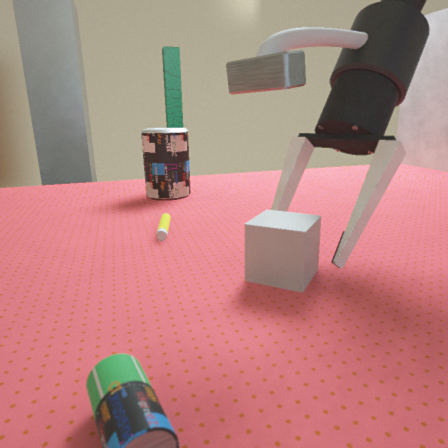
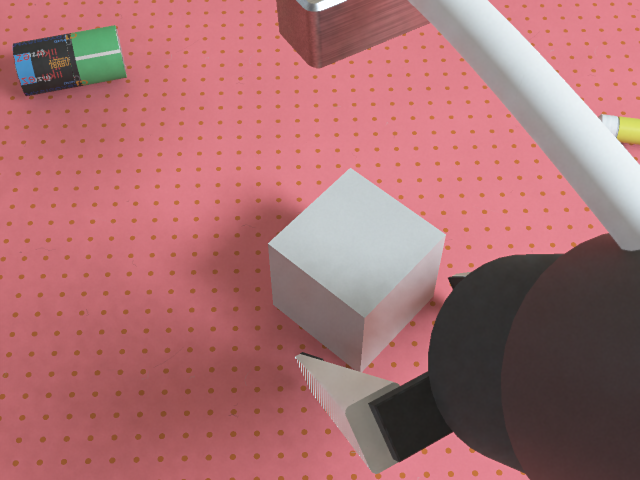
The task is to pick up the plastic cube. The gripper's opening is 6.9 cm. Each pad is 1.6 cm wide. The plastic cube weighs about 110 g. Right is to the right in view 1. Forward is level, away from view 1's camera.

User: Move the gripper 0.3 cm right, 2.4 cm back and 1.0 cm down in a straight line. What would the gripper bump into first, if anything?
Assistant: The plastic cube
